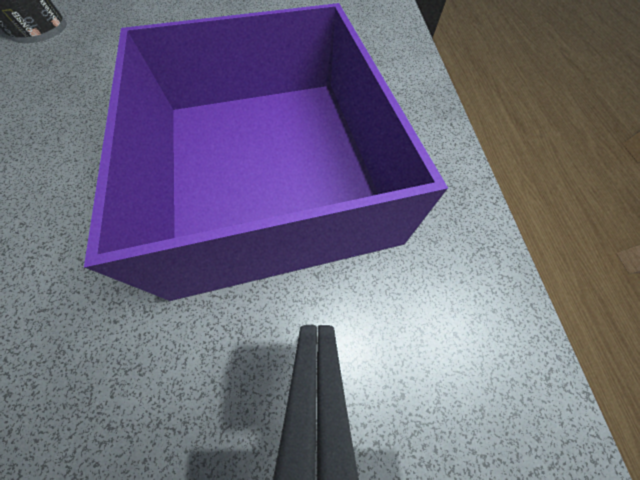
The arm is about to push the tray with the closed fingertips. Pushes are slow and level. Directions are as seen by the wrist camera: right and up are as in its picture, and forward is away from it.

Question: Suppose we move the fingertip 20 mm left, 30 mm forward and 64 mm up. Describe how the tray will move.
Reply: It slides along with almost no turn.

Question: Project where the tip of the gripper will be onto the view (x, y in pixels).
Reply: (279, 181)

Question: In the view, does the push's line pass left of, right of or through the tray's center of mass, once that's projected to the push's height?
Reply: Through it

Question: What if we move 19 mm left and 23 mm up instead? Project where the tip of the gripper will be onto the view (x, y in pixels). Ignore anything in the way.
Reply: (267, 270)

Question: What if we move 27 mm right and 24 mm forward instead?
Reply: (372, 311)

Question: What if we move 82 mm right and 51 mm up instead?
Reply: (528, 198)

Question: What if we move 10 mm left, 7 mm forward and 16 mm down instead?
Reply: (292, 362)

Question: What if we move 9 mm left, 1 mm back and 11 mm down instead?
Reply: (292, 358)

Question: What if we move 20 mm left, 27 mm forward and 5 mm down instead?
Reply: (277, 319)
